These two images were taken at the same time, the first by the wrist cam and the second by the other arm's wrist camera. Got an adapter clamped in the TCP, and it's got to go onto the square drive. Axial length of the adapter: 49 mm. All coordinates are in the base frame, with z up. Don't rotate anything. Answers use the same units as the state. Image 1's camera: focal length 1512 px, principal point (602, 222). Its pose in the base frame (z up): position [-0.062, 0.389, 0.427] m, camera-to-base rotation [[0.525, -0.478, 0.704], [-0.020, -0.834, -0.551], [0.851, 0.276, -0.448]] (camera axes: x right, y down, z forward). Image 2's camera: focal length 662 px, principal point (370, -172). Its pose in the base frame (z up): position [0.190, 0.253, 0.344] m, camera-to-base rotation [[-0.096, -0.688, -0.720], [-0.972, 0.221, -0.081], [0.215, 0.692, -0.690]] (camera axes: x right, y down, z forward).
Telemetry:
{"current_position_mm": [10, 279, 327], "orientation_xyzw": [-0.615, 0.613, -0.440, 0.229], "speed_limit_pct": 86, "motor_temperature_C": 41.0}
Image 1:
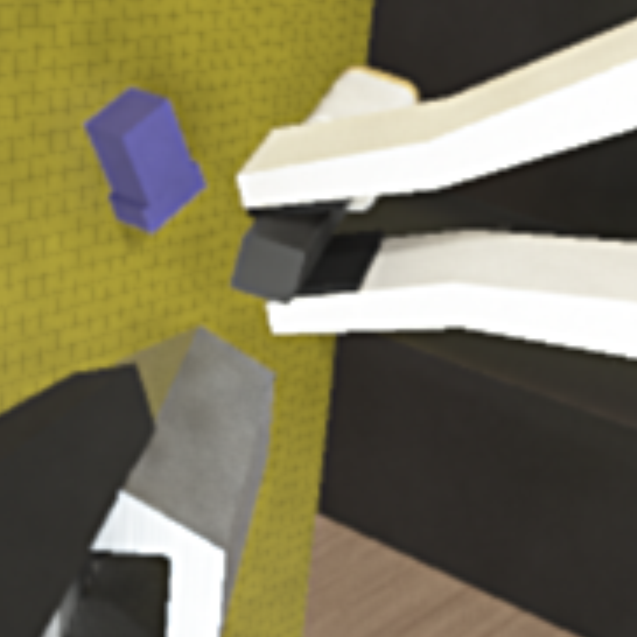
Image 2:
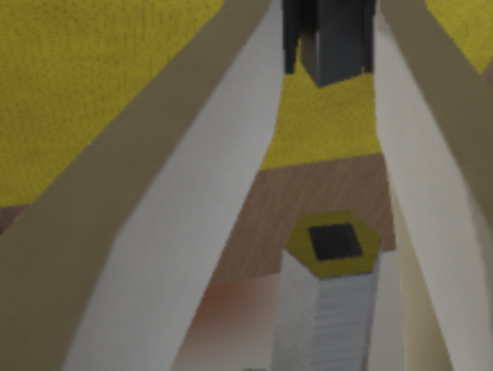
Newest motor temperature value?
41.0 C

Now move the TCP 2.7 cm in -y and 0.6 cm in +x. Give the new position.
[16, 252, 327]

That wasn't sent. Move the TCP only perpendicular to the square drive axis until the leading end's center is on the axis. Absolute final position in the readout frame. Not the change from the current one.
[9, 280, 325]
